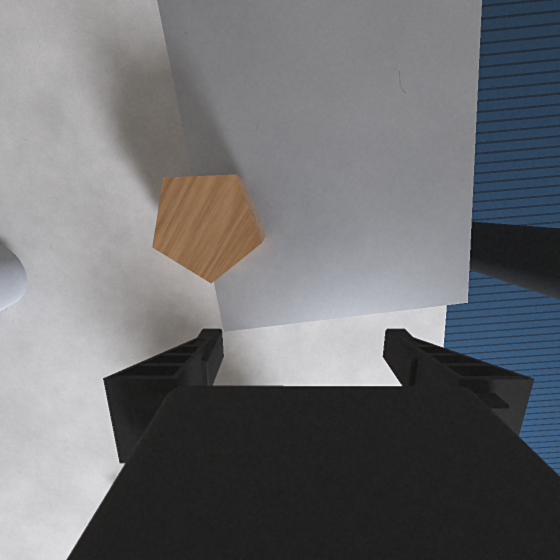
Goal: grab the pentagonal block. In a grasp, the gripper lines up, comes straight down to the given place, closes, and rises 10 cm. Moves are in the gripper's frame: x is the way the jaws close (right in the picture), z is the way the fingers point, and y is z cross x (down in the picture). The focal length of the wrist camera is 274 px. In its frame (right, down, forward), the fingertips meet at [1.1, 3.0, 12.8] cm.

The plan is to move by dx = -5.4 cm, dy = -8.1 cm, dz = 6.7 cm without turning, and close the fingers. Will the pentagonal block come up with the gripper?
Yes

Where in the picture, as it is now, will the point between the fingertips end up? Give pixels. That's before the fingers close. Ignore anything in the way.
[212, 175]

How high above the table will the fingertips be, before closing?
2.6 cm
